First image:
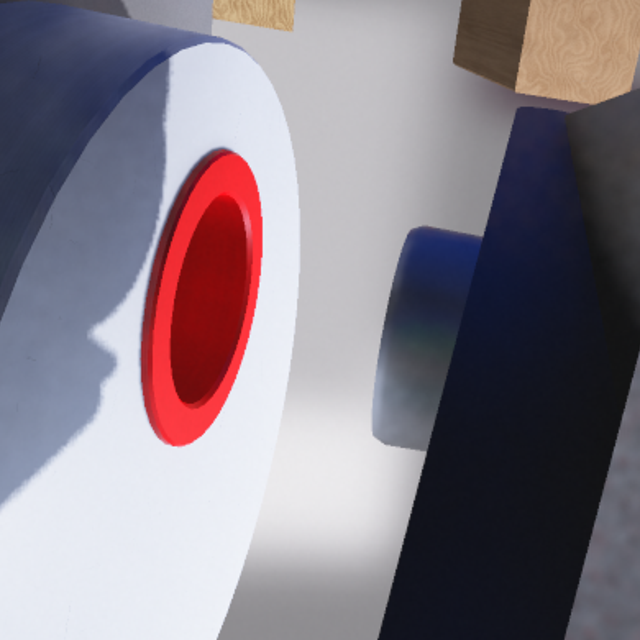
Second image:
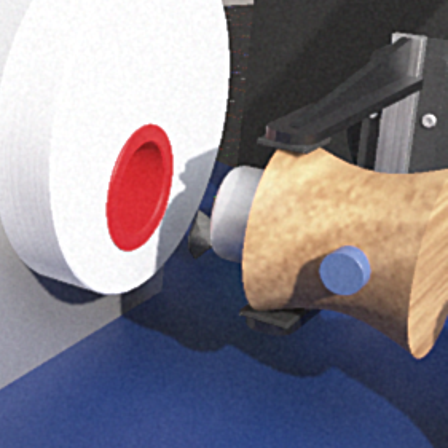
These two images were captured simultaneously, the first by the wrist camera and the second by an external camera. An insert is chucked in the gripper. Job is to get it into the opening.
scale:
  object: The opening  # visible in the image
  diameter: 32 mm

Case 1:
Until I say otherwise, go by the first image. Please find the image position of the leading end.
(395, 333)
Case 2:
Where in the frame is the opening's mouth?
(216, 300)
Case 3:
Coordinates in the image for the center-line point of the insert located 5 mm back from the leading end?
(429, 339)
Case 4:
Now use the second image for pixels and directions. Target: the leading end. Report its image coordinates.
(230, 211)
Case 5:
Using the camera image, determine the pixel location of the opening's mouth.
(143, 188)
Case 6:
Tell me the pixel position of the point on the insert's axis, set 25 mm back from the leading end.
(304, 229)
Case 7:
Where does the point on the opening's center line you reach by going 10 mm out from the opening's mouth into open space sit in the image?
(169, 194)
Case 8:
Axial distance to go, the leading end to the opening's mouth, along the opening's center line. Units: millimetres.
28 mm
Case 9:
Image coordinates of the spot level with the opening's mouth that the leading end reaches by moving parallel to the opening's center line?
(155, 193)
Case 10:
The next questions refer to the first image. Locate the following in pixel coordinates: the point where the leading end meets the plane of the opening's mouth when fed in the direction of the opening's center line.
(193, 296)
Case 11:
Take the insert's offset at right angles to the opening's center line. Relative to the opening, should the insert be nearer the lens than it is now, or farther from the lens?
Farther
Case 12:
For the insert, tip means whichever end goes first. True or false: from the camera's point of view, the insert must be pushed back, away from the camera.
True
